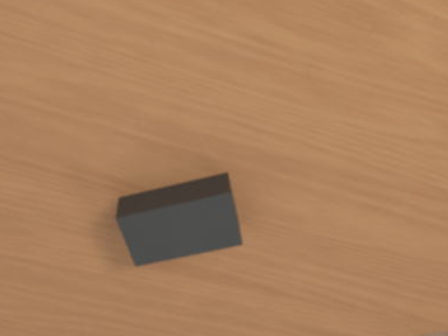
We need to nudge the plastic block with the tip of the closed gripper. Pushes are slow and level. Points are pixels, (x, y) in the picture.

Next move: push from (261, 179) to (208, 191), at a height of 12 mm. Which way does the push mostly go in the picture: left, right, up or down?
left

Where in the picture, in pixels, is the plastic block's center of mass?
(180, 220)

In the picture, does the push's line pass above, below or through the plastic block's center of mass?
Above it

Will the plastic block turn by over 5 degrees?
Yes.
